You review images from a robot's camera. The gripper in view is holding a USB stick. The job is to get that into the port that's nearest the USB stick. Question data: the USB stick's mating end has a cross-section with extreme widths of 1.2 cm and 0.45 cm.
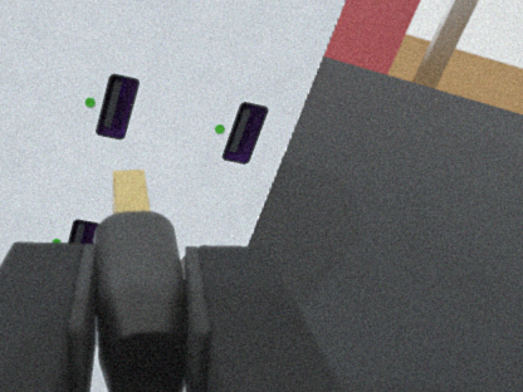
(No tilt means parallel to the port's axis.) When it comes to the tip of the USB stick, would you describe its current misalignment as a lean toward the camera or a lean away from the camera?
Toward
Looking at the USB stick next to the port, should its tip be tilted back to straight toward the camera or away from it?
Its tip should be tilted back away from the camera.
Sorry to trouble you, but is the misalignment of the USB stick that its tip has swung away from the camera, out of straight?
No
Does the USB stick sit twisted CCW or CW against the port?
It sits twisted 14° CCW.
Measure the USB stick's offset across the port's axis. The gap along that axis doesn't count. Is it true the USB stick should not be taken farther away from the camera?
No
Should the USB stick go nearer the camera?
No
